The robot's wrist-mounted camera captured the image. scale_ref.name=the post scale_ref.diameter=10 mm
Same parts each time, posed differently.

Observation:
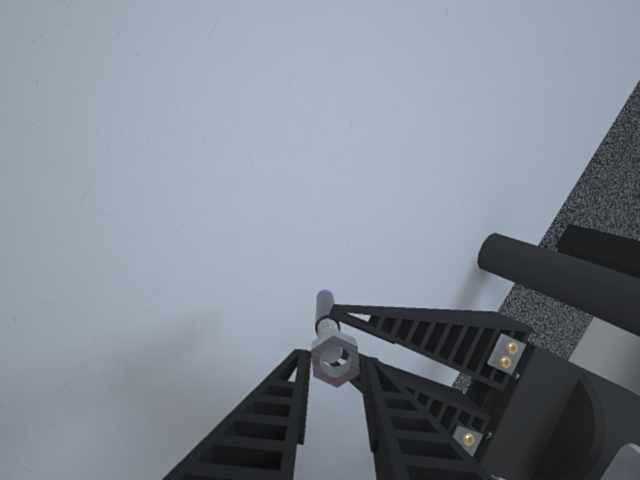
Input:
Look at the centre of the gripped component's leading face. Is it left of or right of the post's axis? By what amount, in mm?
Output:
1.7 mm right
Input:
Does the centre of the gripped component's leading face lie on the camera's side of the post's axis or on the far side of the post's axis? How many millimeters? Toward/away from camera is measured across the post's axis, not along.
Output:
1.2 mm to the camera's side
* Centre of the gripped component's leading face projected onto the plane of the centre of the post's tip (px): (334, 347)
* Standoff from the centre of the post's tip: 5.9 mm

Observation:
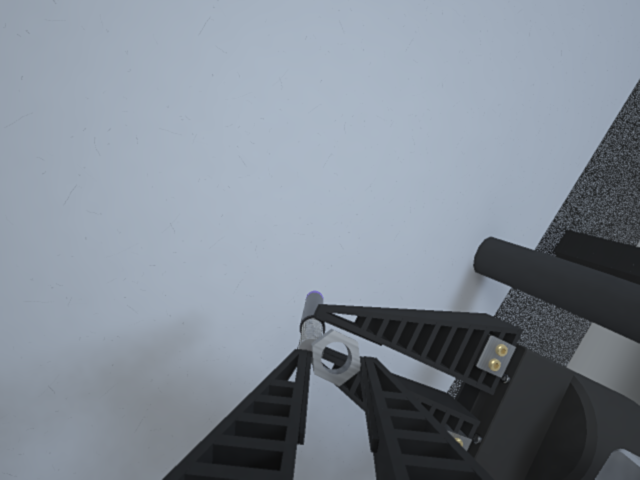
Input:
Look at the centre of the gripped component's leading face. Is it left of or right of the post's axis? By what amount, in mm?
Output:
8.4 mm right
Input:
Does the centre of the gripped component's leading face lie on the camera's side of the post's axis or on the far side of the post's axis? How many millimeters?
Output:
1.0 mm to the far side
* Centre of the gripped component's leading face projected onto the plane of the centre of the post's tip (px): (333, 353)
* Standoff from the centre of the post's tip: 1.6 mm

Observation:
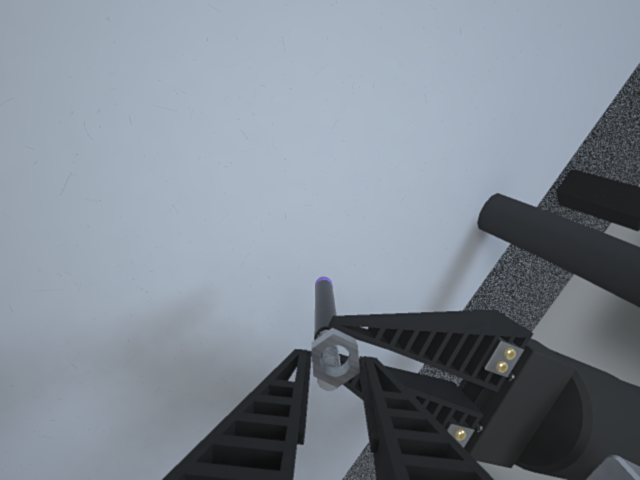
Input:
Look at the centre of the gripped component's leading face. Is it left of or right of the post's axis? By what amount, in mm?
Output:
2.6 mm right
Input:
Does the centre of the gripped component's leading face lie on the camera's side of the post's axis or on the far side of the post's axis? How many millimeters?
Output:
12.3 mm to the camera's side
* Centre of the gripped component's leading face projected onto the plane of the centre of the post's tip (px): (334, 349)
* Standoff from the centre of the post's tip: 2.7 mm

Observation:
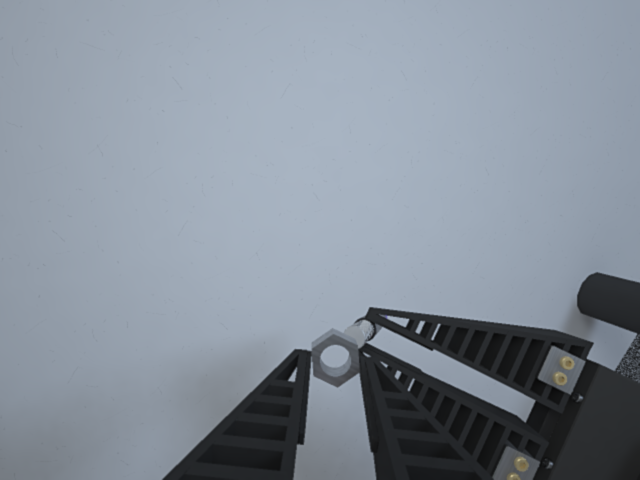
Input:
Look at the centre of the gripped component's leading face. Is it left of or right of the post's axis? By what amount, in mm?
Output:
4.0 mm left
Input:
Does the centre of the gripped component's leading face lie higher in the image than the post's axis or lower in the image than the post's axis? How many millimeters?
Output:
3.3 mm lower
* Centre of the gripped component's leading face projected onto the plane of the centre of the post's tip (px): (344, 345)
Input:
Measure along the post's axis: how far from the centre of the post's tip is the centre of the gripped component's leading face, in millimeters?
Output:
Hard to tell when looking along the axis: probably 14 to 30 mm. A look from the side would help.

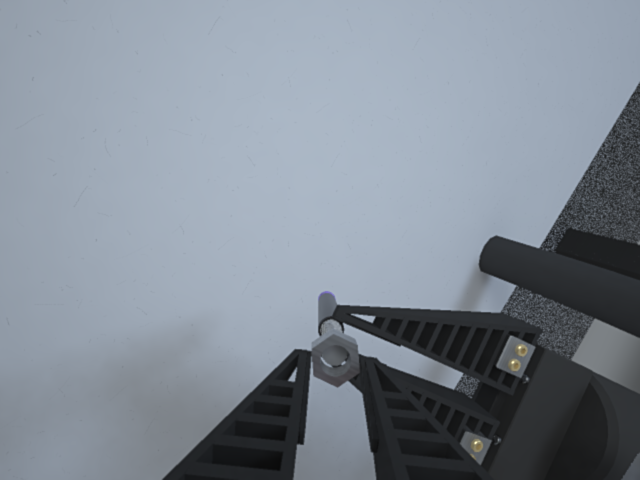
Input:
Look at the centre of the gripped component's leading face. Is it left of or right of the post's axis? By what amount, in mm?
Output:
0.0 mm
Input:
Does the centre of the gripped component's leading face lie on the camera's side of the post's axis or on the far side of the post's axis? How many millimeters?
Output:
0.0 mm
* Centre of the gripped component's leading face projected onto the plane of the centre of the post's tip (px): (334, 352)
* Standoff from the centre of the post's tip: 0.1 mm

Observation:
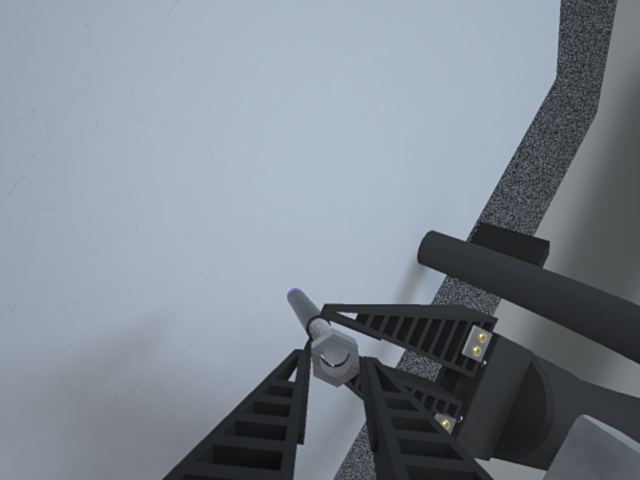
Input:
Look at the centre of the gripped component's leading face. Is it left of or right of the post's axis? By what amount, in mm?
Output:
1.7 mm left
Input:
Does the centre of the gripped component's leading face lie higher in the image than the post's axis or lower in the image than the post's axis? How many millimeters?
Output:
1.2 mm higher
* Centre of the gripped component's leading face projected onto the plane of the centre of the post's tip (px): (331, 349)
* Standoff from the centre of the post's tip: 4.2 mm

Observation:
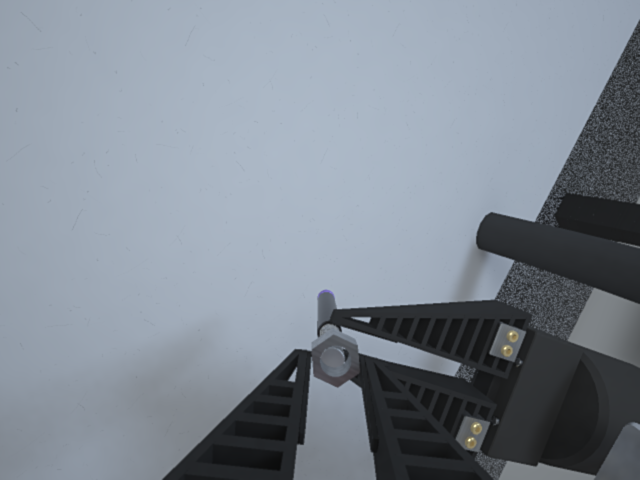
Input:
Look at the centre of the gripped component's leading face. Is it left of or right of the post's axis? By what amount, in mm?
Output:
1.0 mm right
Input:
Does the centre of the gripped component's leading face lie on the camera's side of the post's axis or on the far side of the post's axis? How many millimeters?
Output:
5.6 mm to the camera's side
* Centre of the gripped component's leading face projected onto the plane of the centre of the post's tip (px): (333, 345)
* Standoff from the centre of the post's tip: 7.9 mm

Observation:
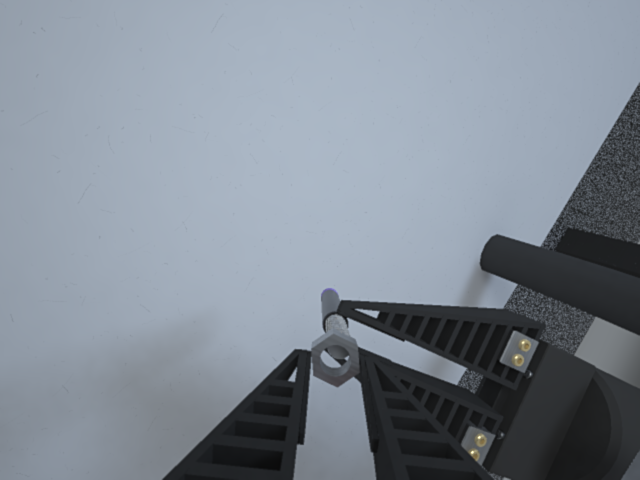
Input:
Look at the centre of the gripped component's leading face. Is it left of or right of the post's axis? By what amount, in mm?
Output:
2.4 mm left
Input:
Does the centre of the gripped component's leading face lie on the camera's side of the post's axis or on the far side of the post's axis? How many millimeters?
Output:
1.8 mm to the far side
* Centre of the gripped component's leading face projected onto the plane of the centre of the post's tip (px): (334, 352)
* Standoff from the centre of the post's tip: 0.8 mm
